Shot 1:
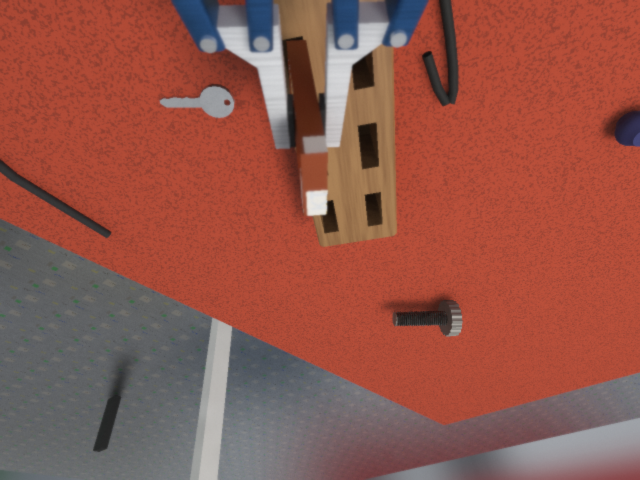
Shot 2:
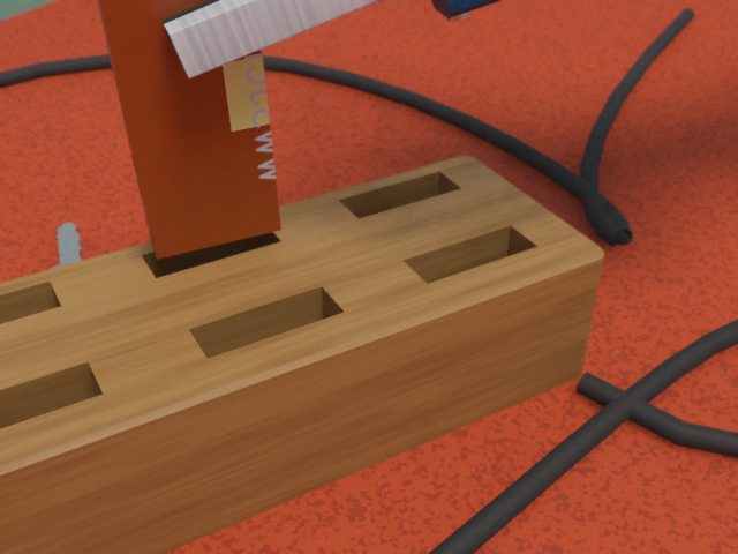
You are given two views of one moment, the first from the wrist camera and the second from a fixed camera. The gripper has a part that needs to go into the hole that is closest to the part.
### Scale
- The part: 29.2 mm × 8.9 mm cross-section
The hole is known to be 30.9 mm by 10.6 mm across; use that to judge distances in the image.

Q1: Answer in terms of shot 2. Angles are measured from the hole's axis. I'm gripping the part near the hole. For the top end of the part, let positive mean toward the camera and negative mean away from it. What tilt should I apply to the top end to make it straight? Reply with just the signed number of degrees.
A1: -3
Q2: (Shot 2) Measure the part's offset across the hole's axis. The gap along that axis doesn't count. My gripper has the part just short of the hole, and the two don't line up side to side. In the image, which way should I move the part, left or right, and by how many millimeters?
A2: Left, 1 mm
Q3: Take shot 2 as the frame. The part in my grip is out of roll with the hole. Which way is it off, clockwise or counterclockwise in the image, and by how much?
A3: Clockwise, by 9°.
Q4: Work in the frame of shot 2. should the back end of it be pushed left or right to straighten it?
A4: right
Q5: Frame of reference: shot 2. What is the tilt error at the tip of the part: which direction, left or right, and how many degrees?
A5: Right, 2°
